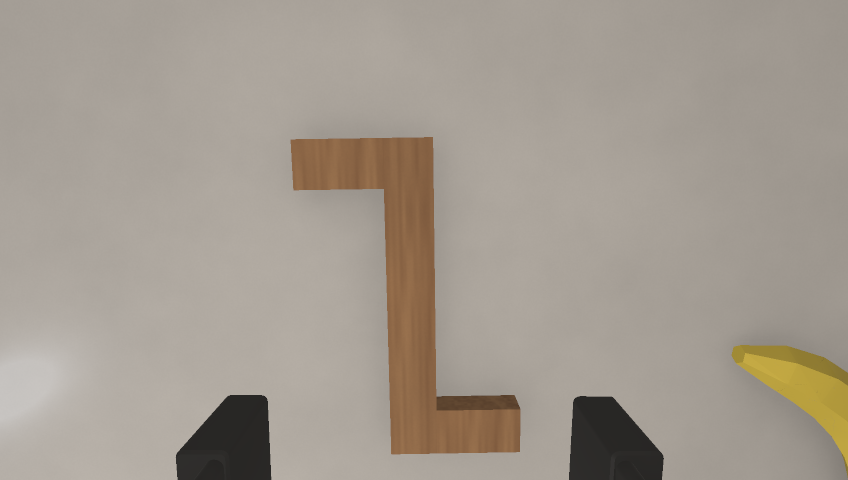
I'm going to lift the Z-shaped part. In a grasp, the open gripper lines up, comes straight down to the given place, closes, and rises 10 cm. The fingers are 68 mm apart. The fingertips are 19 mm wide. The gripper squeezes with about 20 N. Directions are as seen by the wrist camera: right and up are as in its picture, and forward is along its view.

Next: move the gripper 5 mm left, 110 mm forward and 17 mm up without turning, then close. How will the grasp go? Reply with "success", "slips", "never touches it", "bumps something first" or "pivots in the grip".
success

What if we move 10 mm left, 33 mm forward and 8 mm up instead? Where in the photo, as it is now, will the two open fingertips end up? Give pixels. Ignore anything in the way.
(275, 365) and (502, 366)

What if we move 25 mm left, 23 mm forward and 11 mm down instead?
(206, 440) and (451, 441)

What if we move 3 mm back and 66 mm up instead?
(266, 144) and (574, 146)

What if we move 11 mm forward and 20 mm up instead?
(284, 340) and (556, 342)

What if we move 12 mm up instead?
(270, 386) and (570, 387)
